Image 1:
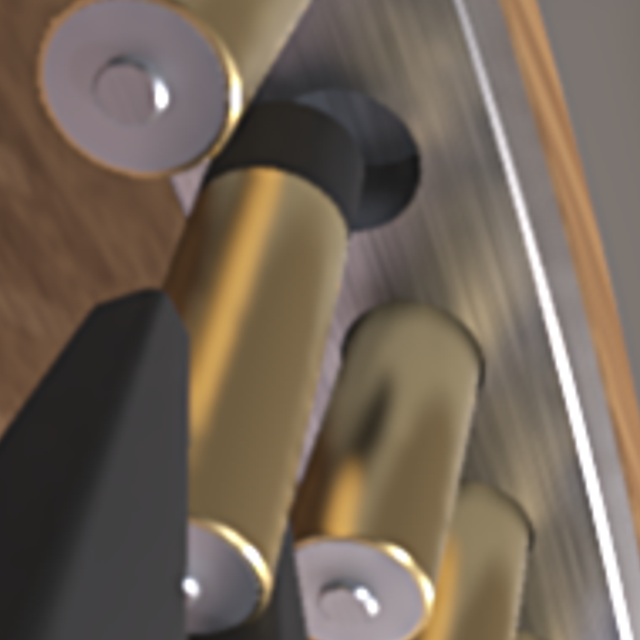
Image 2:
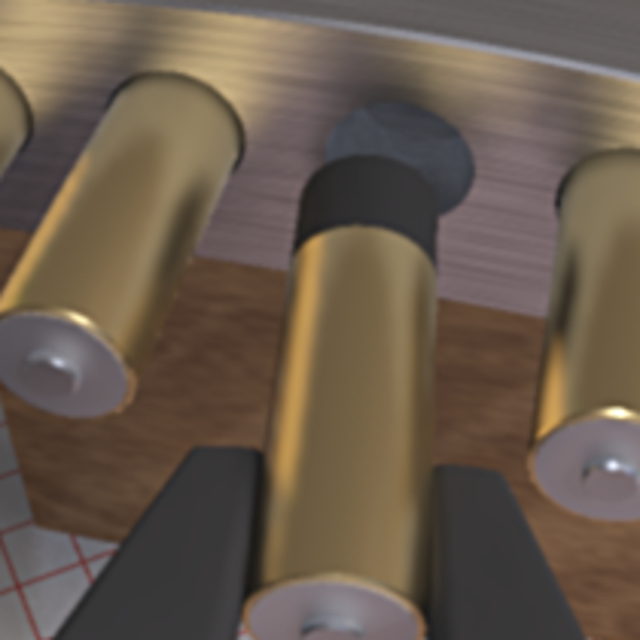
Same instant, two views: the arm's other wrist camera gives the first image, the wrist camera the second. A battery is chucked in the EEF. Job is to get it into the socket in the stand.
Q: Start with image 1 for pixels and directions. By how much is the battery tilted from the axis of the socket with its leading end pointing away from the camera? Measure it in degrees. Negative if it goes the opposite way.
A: -6

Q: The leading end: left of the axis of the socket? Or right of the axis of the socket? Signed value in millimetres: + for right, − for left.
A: -4.6

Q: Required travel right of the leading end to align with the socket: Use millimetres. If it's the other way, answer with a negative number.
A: 4.6

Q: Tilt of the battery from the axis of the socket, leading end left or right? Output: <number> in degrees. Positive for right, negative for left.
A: -5

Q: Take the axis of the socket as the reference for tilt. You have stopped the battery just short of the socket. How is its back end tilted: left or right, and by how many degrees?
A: Right, 5°

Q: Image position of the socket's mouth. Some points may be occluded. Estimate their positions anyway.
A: (342, 162)

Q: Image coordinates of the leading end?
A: (289, 162)

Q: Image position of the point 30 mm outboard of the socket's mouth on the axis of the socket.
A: (270, 334)

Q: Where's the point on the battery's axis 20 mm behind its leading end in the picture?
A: (249, 295)

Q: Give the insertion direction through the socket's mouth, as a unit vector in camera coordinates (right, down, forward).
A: [0.29, -0.65, 0.70]

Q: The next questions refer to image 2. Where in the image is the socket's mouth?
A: (399, 164)

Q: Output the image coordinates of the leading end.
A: (368, 206)

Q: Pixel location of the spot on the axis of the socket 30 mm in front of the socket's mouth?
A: (339, 374)

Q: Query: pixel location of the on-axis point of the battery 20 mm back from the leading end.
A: (357, 344)

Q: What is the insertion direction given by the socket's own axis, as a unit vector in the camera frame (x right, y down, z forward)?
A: [0.21, -0.81, 0.54]

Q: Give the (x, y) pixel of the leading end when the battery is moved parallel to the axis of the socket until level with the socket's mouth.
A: (373, 190)

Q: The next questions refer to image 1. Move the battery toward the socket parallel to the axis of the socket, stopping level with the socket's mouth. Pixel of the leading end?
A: (295, 149)

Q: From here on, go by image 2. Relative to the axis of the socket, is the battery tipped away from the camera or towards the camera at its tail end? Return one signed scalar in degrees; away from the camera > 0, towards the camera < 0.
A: -2

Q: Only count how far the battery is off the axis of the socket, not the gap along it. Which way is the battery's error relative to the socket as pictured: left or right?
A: Left

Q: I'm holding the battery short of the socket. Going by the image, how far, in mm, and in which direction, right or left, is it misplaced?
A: 1.8 mm, left

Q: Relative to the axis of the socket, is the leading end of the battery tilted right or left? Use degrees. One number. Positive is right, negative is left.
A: -8

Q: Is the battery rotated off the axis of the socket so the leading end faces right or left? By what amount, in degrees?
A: Left, 8 degrees
